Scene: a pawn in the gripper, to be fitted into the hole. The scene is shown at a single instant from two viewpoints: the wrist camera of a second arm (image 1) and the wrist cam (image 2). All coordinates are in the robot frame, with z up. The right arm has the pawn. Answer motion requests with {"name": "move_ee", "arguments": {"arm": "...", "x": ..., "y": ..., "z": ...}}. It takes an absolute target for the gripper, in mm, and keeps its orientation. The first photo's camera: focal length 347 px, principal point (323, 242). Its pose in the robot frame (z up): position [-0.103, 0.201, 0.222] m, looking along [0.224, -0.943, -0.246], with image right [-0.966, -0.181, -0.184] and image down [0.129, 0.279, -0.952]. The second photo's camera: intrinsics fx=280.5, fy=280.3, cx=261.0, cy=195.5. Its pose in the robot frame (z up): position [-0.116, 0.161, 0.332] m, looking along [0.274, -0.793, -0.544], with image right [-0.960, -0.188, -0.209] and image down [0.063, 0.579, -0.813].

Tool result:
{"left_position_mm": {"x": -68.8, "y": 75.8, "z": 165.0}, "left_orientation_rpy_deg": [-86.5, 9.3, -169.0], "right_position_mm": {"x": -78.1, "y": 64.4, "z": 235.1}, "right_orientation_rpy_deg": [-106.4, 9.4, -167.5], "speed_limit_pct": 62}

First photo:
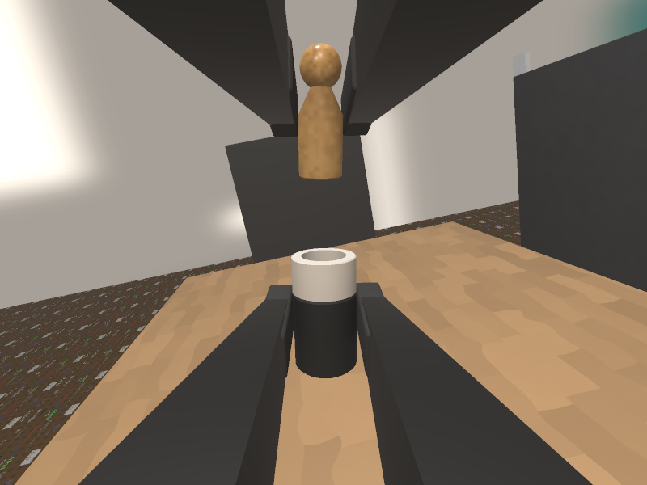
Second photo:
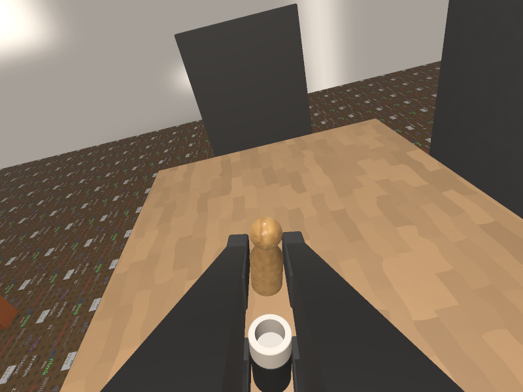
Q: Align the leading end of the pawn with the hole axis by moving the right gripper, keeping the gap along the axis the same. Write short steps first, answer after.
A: Now at {"x": -78.1, "y": 64.4, "z": 235.1}
Move by {"x": -2.5, "y": 9.8, "z": 0.3}
x: -78.1 - 2.5 = -80.6
y: 64.4 + 9.8 = 74.2
z: 235.1 + 0.3 = 235.4
So: {"name": "move_ee", "arguments": {"arm": "right", "x": -80.6, "y": 74.2, "z": 235.4}}
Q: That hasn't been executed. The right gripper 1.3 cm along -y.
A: {"name": "move_ee", "arguments": {"arm": "right", "x": -78.1, "y": 51.4, "z": 235.1}}
